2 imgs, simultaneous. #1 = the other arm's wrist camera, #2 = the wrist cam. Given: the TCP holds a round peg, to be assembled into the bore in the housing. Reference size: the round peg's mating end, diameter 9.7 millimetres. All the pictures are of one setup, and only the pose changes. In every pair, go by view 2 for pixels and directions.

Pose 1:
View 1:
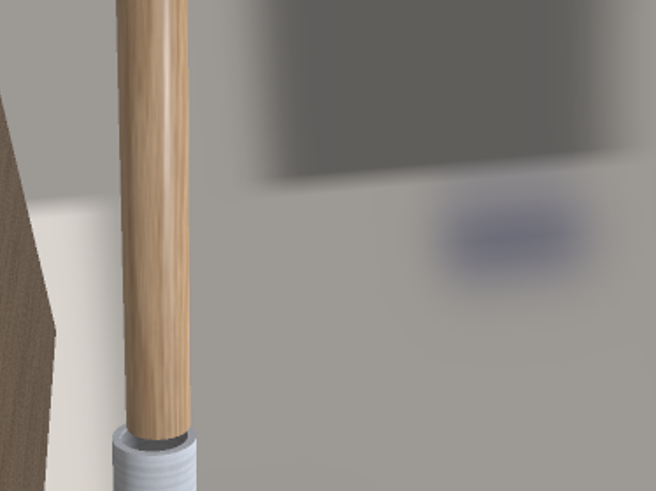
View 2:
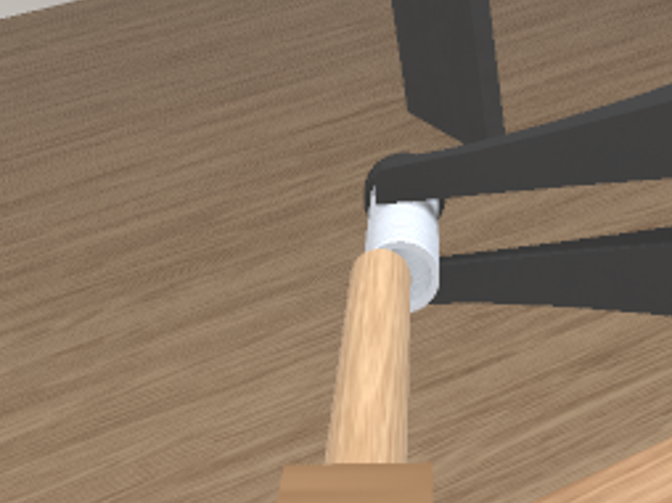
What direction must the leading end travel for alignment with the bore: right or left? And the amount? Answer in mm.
Right, 3.3 mm
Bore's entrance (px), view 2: (400, 277)
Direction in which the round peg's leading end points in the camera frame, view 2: [0.01, -0.28, 0.96]

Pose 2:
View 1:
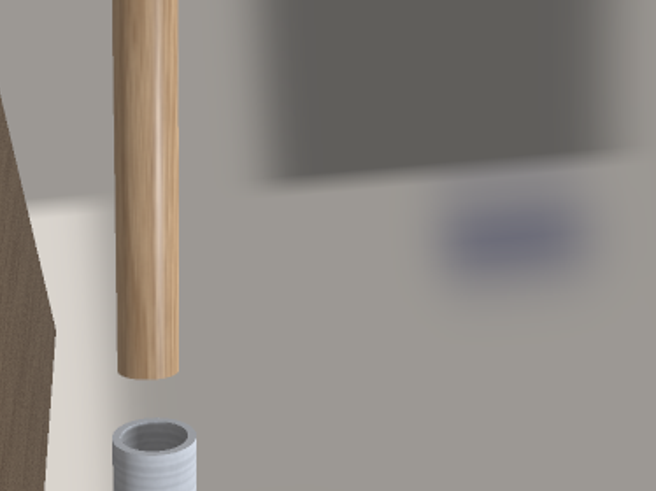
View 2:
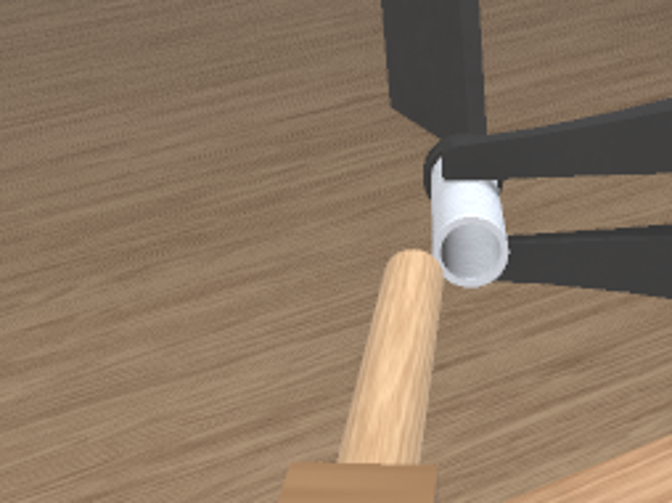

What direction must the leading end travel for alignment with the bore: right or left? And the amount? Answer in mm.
Right, 9.5 mm

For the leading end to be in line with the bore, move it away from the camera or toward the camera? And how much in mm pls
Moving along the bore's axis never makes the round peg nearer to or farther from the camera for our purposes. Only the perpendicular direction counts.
Toward, 1.2 mm
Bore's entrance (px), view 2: (470, 252)
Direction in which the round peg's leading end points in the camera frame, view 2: [0.07, -0.28, 0.96]

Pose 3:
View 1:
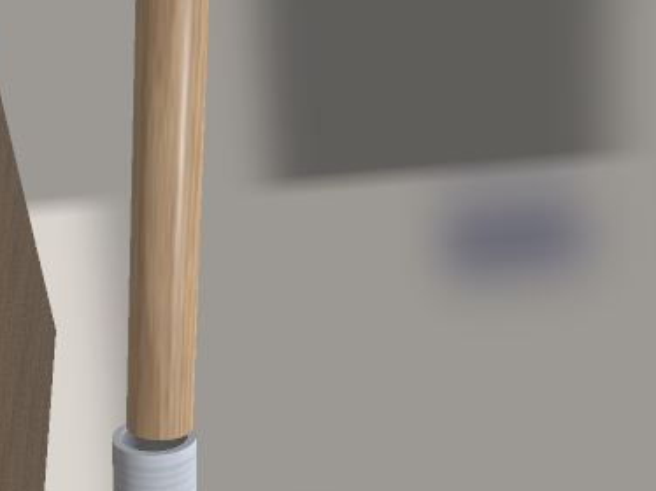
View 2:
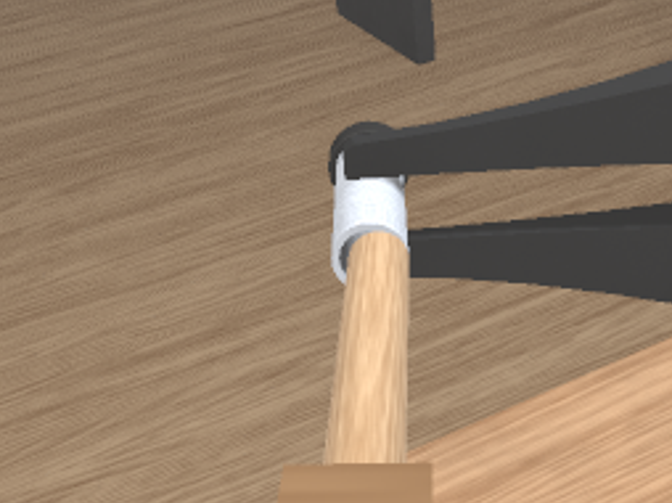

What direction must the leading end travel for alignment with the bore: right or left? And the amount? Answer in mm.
Left, 1.4 mm

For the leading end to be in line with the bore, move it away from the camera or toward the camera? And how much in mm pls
Away, 0.9 mm
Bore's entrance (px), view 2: (370, 258)
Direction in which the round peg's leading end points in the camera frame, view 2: [0.00, -0.32, 0.95]
